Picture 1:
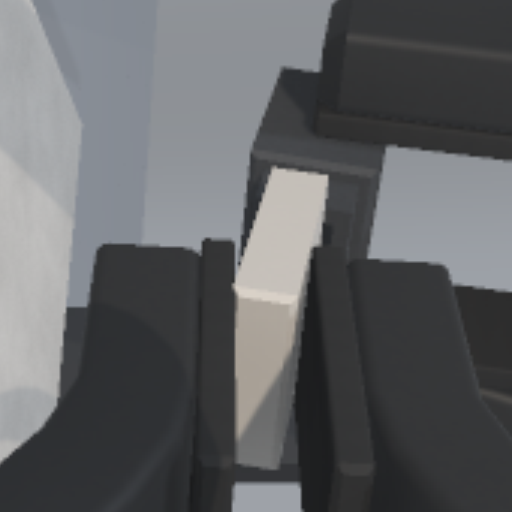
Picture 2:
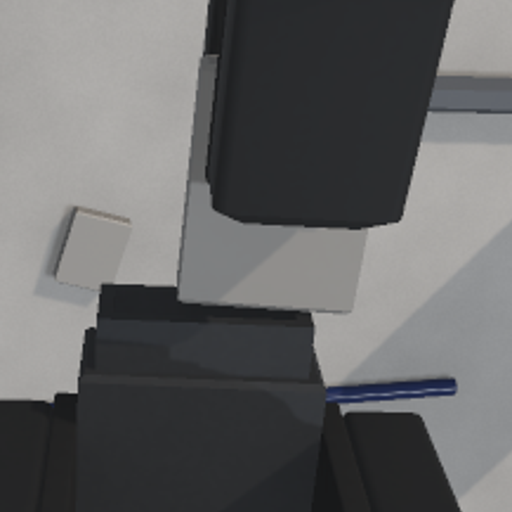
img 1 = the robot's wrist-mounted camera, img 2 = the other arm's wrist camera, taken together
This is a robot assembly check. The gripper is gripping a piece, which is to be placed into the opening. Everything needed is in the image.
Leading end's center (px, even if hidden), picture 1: (292, 250)
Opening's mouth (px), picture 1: (291, 299)
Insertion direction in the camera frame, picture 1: [0.20, -0.52, 0.83]
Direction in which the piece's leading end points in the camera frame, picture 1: [0.18, -0.49, 0.85]
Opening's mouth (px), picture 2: (204, 304)
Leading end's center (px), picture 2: (262, 300)
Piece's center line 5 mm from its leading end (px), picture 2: (269, 248)
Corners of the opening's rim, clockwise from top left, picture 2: (115, 289), (290, 296), (297, 320), (113, 312)
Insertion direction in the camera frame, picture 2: [-0.03, 0.88, 0.48]
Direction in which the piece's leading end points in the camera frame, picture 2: [-0.07, 0.87, 0.49]
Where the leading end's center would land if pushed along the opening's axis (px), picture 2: (261, 305)
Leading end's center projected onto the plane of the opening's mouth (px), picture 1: (292, 247)
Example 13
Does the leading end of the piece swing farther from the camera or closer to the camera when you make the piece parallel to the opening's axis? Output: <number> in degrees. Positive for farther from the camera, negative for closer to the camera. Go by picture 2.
-0.5
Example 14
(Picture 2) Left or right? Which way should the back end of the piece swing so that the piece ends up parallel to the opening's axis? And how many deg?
2.5° left
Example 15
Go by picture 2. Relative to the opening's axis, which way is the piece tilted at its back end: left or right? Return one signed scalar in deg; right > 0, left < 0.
2.5
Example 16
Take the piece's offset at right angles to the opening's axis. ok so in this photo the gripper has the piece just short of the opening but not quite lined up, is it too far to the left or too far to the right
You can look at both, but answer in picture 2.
too far to the right
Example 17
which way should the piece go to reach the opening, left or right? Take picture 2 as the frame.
left
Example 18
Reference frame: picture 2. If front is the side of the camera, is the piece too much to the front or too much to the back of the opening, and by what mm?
Too much to the back, 0.9 mm.
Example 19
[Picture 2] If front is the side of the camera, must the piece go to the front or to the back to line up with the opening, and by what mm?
To the front, 0.9 mm.
